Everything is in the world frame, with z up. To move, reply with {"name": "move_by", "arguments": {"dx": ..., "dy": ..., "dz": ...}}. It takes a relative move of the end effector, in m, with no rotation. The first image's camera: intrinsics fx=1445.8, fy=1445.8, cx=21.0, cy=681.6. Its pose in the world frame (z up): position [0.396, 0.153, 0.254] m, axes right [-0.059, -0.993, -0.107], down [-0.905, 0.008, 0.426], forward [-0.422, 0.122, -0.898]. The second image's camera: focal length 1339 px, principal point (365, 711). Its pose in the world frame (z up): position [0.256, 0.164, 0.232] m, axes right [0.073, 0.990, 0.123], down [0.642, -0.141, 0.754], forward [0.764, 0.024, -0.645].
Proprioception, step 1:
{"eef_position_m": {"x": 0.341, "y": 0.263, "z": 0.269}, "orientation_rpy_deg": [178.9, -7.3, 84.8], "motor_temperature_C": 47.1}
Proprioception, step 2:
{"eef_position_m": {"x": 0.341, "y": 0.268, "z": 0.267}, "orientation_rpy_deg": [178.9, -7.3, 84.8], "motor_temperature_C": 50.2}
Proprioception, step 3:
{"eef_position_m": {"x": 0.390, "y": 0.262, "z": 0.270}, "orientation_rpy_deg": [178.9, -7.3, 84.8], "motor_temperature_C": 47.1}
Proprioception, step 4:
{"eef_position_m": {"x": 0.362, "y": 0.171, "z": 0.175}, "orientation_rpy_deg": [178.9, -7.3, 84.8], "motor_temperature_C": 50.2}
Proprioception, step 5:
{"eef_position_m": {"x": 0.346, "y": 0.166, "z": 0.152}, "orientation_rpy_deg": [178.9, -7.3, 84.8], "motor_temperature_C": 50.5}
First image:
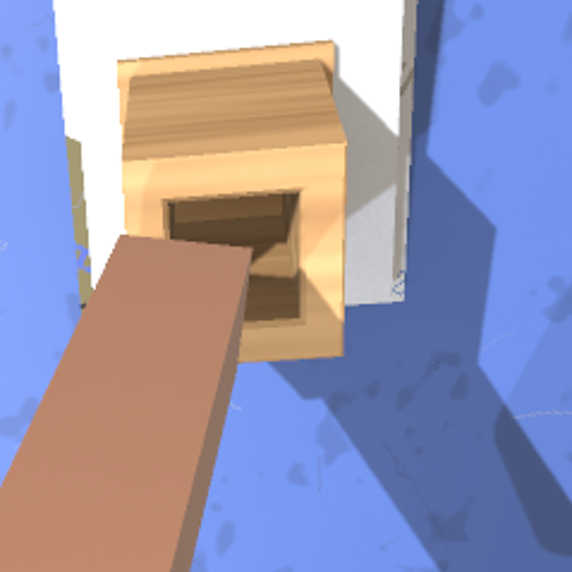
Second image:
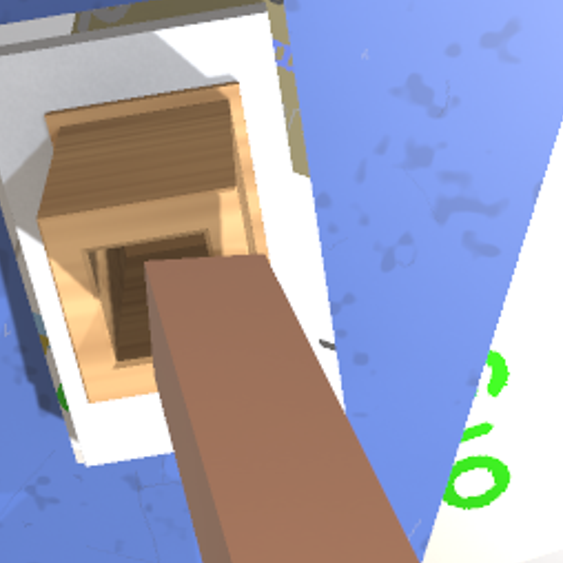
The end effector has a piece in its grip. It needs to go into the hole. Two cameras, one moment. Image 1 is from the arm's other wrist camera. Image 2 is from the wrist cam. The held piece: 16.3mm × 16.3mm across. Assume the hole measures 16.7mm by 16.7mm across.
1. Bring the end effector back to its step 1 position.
{"name": "move_by", "arguments": {"dx": -0.005, "dy": 0.097, "dz": 0.117}}

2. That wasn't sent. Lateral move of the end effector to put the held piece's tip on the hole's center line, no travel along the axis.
{"name": "move_by", "arguments": {"dx": 0.001, "dy": -0.007, "dz": 0.000}}
